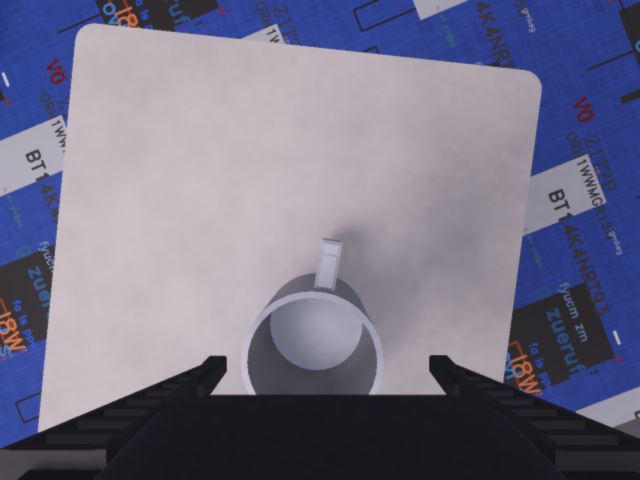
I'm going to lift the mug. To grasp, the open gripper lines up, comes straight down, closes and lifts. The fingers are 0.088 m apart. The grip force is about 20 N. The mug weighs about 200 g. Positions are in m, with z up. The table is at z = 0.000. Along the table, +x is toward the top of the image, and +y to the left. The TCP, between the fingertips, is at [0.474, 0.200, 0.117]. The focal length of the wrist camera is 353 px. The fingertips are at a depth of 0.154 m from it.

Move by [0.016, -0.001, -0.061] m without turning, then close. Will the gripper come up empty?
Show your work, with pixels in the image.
Open fingertips: [257, 299] and [401, 299]
Their height above the table: 0.056 m
Way in: clear.
The fingers overlap it by 0.026 m from their tips.
Width at the pads: 0.032 m
Once gripped, the pads press on it head-on.
Weight: about 200 g
Center of mass: [316, 327], 0.023 m horizontally from the middle of where it's gripped
The pads can hold that.
Answer: No.
